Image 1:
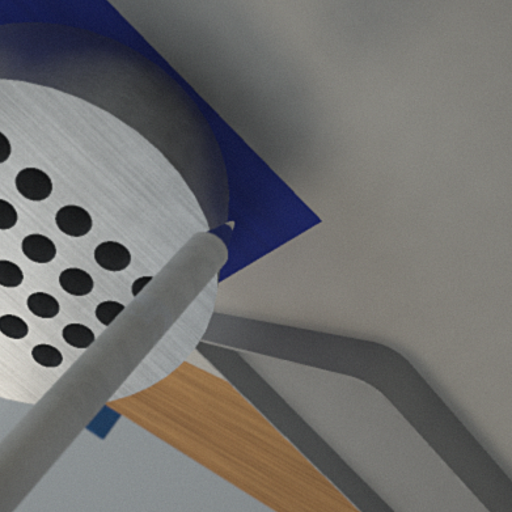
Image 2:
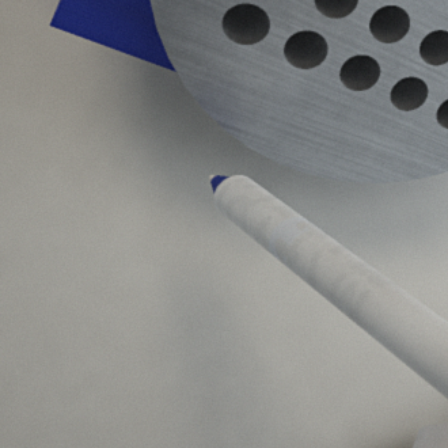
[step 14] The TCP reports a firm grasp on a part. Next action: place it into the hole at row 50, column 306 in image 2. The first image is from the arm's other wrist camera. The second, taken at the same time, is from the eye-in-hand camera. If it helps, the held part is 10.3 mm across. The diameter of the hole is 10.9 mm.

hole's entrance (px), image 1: (112, 256)
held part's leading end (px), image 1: (232, 222)
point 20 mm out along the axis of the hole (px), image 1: (98, 299)
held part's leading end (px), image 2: (211, 176)
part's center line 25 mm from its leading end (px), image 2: (259, 213)
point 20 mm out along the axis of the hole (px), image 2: (321, 85)
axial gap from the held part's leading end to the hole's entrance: 9.0 mm
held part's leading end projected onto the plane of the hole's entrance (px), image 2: (208, 158)
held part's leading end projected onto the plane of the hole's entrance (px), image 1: (234, 203)

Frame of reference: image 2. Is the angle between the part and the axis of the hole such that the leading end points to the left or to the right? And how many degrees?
21° left

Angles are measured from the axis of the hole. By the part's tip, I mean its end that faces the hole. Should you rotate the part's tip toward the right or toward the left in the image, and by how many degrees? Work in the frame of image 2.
Toward the right, 21°

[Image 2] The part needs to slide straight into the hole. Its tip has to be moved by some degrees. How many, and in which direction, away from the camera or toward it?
5 degrees, toward the camera.

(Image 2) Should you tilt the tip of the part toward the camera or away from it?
toward

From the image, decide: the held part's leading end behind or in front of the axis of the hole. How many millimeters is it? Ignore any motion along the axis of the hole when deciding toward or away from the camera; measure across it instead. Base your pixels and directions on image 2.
24.5 mm behind

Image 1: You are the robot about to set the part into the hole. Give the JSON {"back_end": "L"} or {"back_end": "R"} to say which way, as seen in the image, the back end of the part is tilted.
{"back_end": "L"}

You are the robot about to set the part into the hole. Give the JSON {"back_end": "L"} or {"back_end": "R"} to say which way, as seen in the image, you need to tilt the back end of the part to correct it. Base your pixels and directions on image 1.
{"back_end": "R"}
